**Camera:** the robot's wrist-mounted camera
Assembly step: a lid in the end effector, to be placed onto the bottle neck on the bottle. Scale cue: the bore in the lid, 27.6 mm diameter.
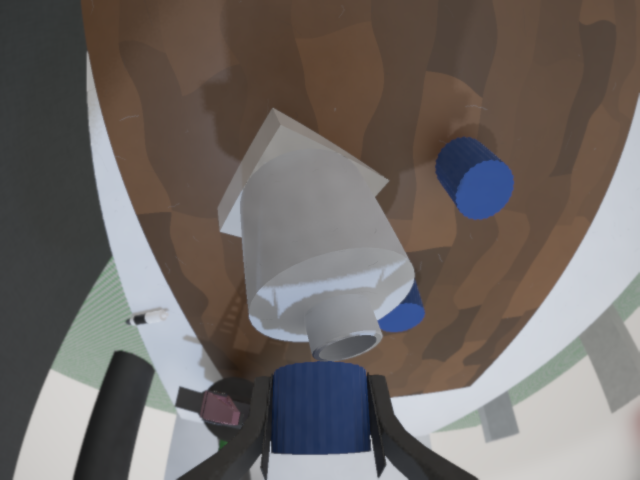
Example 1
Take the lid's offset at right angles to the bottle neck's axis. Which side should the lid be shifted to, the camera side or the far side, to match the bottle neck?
The camera side, 3.3 mm.
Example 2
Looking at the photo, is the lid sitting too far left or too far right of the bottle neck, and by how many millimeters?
Too far left, 12.0 mm
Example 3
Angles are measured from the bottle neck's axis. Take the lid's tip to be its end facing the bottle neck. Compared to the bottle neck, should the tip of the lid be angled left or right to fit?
Left.
